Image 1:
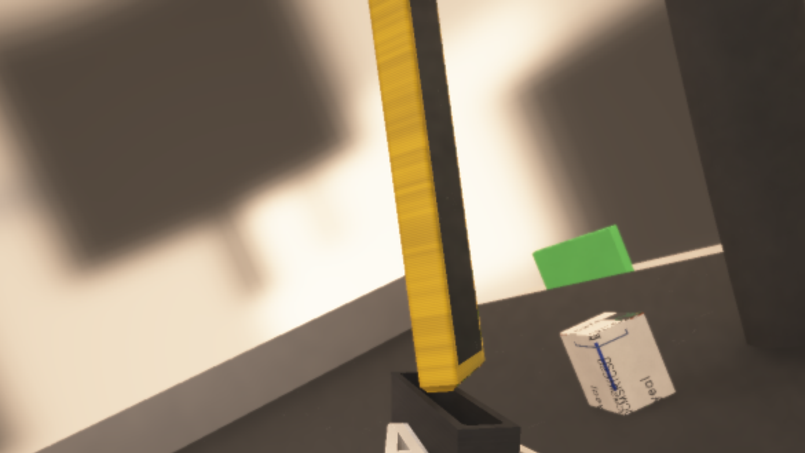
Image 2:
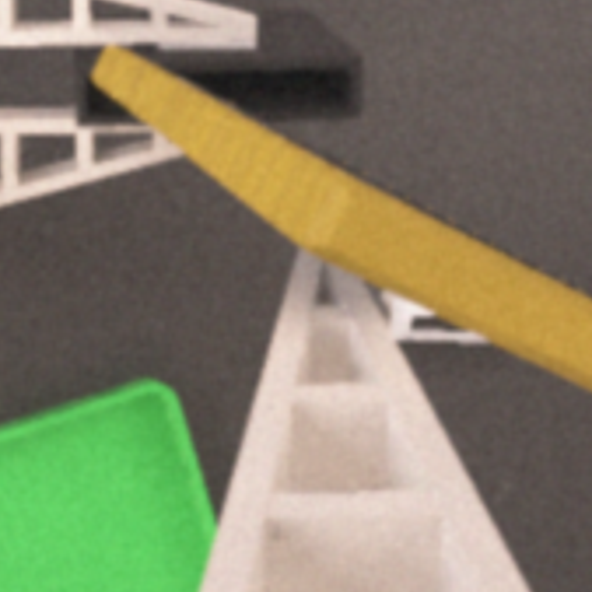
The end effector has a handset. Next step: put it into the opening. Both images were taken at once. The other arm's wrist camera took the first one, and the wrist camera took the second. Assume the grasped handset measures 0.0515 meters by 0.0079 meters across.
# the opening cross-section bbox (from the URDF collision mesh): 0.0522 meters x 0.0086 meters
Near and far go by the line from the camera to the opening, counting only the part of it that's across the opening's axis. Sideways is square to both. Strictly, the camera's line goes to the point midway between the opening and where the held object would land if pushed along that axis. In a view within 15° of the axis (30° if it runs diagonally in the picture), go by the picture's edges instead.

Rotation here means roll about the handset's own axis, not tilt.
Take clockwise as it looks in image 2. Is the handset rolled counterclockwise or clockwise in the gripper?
Clockwise
